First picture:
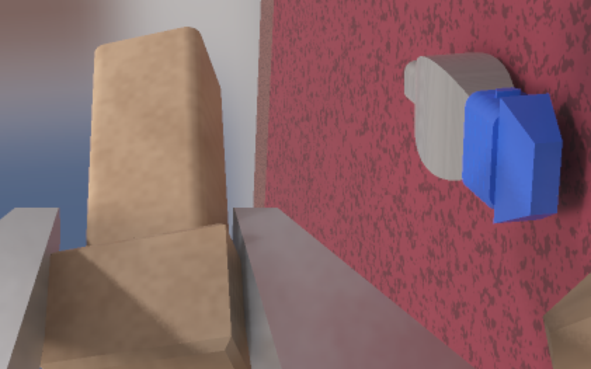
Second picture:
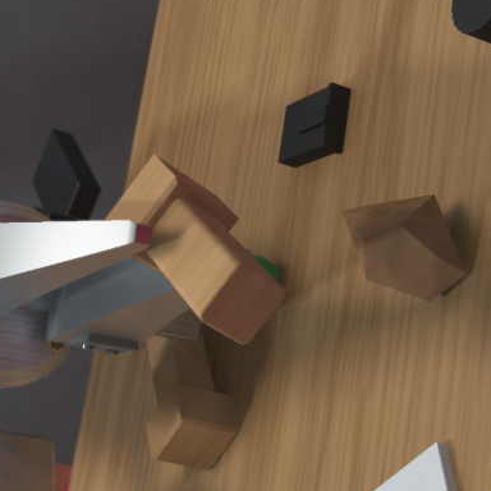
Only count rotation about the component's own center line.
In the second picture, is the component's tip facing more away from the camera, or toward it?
Toward
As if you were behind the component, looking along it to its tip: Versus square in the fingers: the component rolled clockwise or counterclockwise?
Counterclockwise
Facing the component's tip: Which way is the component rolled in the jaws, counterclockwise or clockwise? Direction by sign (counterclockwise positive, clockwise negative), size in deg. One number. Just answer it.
-17
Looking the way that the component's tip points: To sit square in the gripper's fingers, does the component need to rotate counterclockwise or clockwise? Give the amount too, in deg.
17 degrees clockwise
